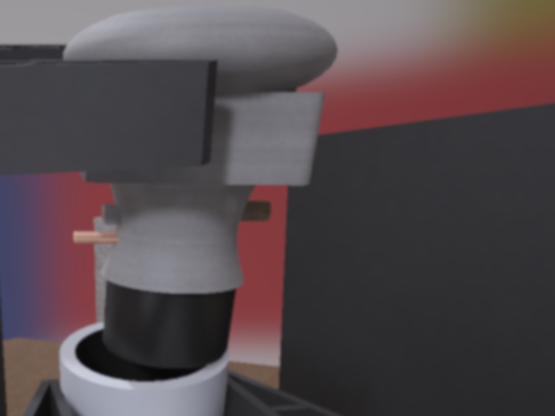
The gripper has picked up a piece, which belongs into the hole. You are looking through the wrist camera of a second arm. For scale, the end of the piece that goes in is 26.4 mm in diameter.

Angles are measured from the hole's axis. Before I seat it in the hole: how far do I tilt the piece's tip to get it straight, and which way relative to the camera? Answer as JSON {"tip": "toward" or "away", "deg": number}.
{"tip": "away", "deg": 6}
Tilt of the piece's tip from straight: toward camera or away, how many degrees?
Toward, 6°
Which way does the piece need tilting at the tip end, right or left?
Right
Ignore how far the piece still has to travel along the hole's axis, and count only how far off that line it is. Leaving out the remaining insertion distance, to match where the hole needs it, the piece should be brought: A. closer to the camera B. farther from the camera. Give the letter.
B
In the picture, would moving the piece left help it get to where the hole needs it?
Yes
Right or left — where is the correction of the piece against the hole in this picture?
Left
